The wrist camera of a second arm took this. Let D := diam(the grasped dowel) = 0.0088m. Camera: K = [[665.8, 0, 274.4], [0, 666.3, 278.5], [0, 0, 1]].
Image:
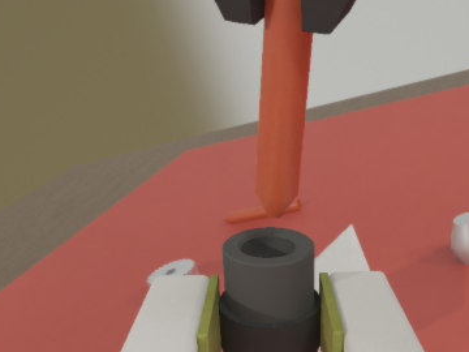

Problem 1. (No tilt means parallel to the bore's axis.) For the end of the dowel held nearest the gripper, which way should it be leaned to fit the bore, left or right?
left

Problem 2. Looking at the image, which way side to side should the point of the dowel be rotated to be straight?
Right

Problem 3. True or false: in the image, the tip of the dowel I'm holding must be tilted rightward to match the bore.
True

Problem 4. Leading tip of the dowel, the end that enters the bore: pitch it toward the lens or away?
Toward the lens

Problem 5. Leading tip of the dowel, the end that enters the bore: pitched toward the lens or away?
Away

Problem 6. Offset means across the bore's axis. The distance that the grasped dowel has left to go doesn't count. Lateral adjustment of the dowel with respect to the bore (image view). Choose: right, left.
Left

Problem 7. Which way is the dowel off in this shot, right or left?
It's off to the right.

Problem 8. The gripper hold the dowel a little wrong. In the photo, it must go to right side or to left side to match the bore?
Left side
